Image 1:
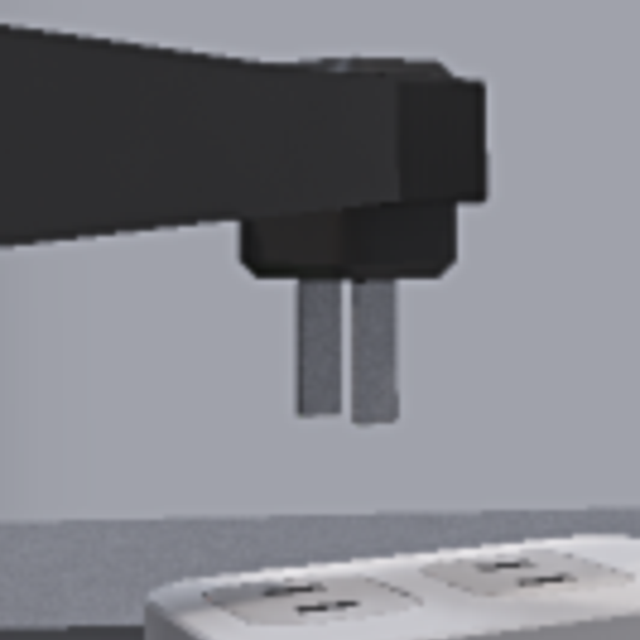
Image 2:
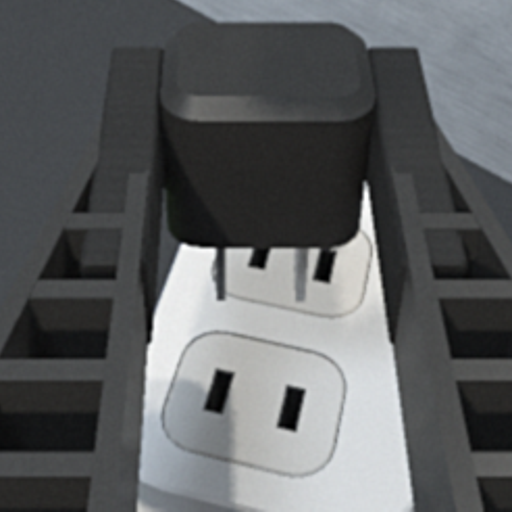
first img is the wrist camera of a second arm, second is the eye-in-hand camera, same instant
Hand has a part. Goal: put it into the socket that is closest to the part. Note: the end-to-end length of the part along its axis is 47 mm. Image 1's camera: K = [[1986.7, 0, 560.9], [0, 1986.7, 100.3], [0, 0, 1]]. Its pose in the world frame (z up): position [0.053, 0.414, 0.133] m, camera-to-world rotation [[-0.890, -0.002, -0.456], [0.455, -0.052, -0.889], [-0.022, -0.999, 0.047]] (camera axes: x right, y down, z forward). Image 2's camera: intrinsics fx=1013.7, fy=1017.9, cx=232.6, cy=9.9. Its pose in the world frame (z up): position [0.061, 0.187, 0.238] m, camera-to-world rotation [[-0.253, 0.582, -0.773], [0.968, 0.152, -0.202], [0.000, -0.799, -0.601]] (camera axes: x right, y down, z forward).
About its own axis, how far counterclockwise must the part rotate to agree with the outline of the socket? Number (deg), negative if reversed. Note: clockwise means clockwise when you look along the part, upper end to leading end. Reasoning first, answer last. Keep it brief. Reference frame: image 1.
Across its leading end, its midline runs from (327, 422) to (366, 418)
Matched to the socket, that would run from (324, 421) to (369, 419)
So it's rolled about 15° counterclockwise
Answer: -15
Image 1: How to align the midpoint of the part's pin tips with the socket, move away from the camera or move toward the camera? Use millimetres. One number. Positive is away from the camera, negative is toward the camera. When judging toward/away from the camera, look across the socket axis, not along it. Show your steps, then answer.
Image 1: leading end at (346, 420), socket at (310, 598)
Image 2: leading end at (260, 286), socket at (255, 399)
Let g be the gap along the axis, d the offset away from image 1's camera, and s the offset to the right in image 1
s ≈ 5.2 mm
In image 1 it looks 22.7 mm out along the axis: 0.98 g + 0.19 d = 22.7
In image 2 it looks 0.4 mm across the axis (right is positive): -0.84 d + 0.54 s = 0.4
Solving: g = 22.6 mm, d = 2.9 mm
Answer: -2.9
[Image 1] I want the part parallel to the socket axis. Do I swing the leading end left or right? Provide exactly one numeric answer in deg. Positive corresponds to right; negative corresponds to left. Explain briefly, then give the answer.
Leading end at (346, 420)
30 mm back along its center line: (347, 193)
If it were straight, that would be at (343, 193)
The difference has a component of 4.0 px right
At about 7.54 px/mm, that's 4.0 / 7.54 = 0.5 mm
Its upper end leans asin(0.5 / 30) = 1° that way, so its leading end points left
Answer: 1
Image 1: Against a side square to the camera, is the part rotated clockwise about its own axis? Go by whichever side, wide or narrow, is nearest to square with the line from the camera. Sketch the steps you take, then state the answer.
Across its leading end, its midline runs from (327, 422) to (366, 418)
Square to the camera, that would run from (322, 420) to (370, 419)
So it's rolled about 36° counterclockwise
Answer: no
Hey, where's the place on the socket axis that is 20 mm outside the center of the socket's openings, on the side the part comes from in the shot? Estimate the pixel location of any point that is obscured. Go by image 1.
(307, 443)
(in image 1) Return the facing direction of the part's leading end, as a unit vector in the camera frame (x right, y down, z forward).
[0.01, 1.00, -0.06]
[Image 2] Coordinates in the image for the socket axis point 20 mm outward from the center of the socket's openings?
(256, 327)
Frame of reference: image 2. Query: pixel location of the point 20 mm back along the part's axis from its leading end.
(262, 200)
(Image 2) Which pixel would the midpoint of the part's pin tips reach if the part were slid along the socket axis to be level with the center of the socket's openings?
(258, 368)
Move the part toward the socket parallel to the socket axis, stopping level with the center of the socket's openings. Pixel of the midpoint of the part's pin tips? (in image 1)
(349, 592)
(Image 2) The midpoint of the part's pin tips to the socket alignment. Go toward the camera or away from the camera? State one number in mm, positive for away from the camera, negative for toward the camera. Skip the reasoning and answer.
-5.9
